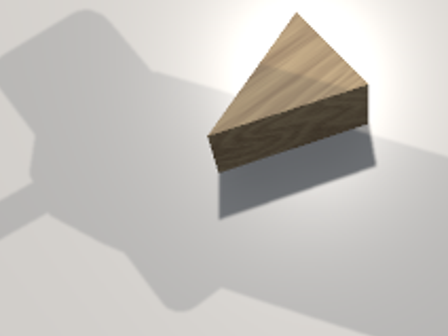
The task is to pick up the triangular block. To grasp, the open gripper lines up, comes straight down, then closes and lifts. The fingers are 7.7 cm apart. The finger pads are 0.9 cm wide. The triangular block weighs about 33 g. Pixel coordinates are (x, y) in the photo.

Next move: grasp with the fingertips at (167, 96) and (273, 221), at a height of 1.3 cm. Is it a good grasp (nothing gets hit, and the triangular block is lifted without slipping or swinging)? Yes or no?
Yes
